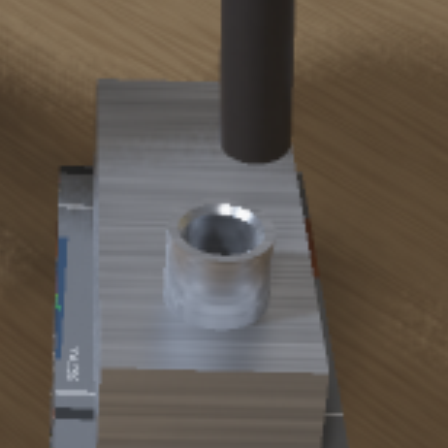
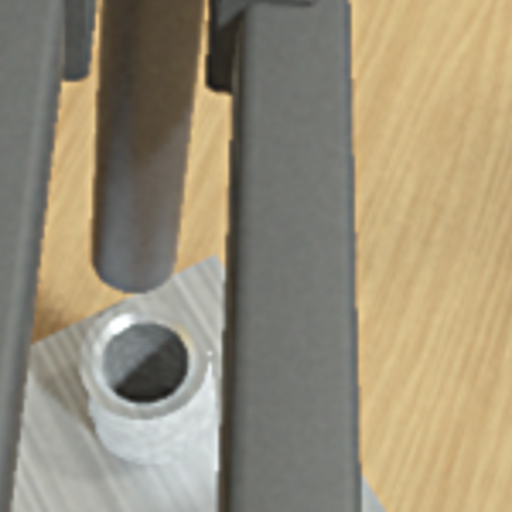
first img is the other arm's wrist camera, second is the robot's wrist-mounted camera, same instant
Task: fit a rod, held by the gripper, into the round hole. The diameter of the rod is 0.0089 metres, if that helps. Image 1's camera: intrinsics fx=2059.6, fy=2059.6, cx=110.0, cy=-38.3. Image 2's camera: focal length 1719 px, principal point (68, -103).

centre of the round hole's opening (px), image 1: (221, 229)
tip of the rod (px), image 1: (255, 141)
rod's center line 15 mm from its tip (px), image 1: (257, 45)
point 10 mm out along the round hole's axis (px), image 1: (226, 164)
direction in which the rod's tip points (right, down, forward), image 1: [0.03, 0.82, 0.57]
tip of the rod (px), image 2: (133, 255)
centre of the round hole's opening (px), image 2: (144, 358)
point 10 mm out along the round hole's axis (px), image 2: (135, 311)
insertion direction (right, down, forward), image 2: [0.12, 0.67, 0.73]
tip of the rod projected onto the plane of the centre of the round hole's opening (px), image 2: (146, 326)
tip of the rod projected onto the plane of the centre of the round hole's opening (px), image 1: (247, 239)
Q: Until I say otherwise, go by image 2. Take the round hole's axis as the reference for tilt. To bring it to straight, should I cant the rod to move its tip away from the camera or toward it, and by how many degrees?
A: Tip toward the camera, 2°
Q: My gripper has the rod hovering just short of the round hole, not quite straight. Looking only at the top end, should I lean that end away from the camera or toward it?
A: Away from the camera.
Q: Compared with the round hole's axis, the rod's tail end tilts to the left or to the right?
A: right
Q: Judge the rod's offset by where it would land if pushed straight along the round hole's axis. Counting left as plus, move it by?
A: 0.9 mm
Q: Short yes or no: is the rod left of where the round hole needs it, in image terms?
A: No
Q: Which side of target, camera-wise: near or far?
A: Far.
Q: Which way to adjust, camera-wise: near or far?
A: Near.
